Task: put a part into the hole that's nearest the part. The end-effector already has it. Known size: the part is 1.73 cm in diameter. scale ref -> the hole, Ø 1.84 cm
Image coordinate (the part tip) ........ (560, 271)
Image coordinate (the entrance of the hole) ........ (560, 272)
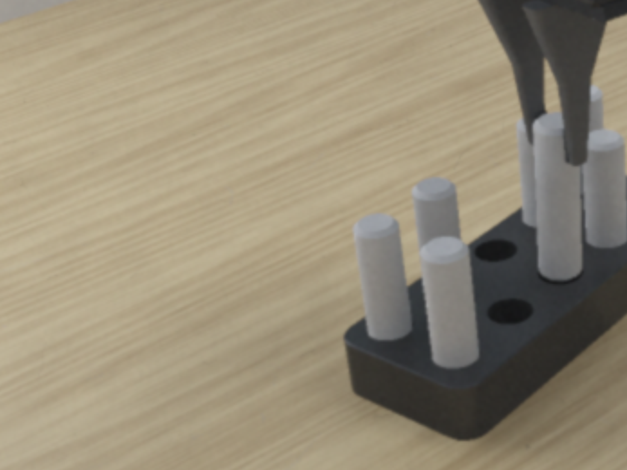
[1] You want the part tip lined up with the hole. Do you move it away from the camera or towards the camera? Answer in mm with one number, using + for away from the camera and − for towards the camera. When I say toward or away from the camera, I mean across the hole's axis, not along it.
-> 0.0
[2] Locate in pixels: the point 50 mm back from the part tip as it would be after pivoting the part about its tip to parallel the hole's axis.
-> (553, 161)
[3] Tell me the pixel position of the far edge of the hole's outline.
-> (559, 260)
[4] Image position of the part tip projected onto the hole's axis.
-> (560, 271)
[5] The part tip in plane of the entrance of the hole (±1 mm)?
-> Yes
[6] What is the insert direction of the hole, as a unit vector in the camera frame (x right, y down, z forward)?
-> [0.10, 0.87, 0.49]
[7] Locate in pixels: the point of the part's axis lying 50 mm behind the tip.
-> (557, 164)
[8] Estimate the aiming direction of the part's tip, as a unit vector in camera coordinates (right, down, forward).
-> [0.07, 0.84, 0.53]
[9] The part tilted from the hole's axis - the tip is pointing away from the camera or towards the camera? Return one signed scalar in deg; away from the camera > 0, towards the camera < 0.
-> 3
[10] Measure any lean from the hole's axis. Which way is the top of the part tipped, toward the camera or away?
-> toward
